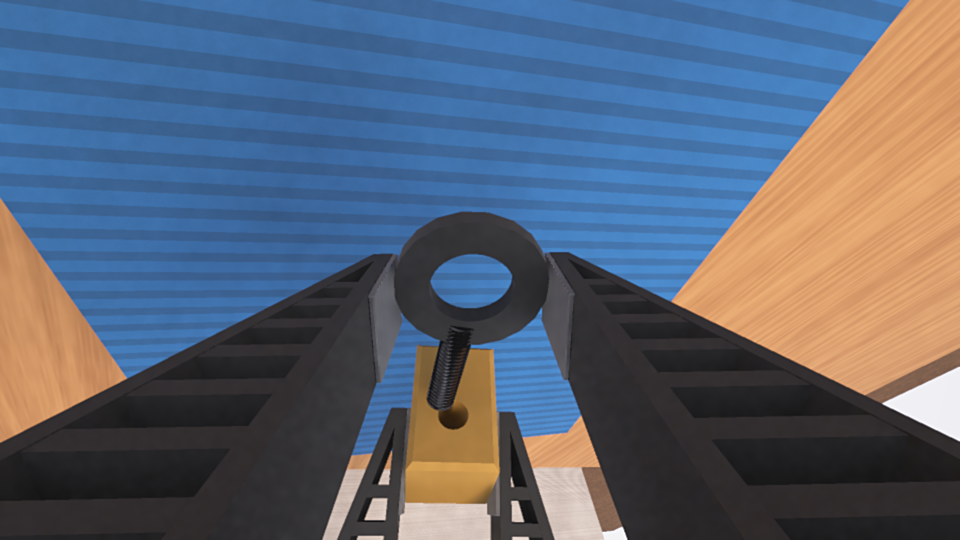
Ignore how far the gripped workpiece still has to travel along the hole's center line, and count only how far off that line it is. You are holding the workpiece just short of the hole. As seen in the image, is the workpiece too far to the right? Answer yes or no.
No

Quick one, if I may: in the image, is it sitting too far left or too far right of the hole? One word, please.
left

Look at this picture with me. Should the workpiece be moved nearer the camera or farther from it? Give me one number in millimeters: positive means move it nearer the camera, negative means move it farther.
+2.4 mm

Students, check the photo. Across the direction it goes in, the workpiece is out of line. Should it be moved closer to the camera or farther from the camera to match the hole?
Closer

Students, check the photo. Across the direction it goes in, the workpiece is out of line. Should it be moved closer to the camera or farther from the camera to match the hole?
Closer

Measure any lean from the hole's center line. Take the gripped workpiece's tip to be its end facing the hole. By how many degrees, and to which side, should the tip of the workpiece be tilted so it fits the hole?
5° to the right

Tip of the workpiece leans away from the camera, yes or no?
No

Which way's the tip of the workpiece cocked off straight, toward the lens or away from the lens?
Toward
